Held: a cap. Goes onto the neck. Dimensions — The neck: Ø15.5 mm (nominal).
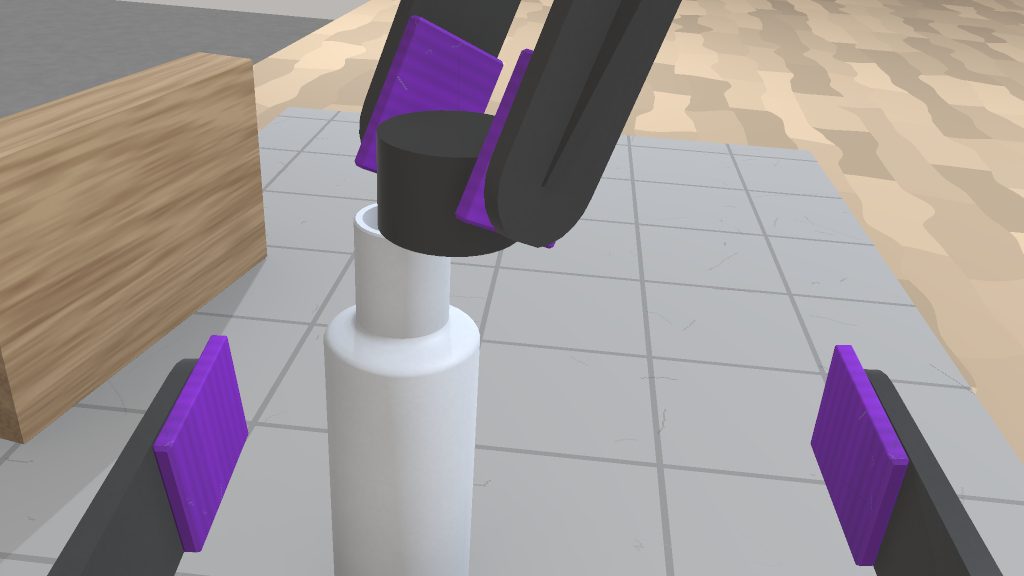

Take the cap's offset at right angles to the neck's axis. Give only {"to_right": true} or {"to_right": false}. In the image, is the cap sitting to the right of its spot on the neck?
{"to_right": true}
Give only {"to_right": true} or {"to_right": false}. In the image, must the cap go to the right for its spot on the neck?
{"to_right": false}
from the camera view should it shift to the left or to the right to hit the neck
to the left
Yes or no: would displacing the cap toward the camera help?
No
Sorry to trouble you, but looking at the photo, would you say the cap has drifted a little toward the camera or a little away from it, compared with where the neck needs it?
toward
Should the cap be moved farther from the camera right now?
Yes
